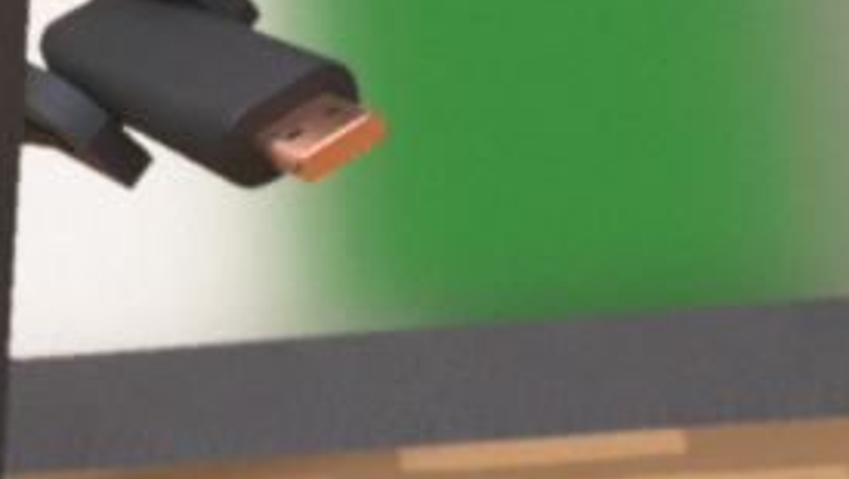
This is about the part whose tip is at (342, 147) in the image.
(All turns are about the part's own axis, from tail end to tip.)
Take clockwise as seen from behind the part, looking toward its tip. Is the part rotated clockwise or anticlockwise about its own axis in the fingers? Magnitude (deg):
anticlockwise, 26 degrees
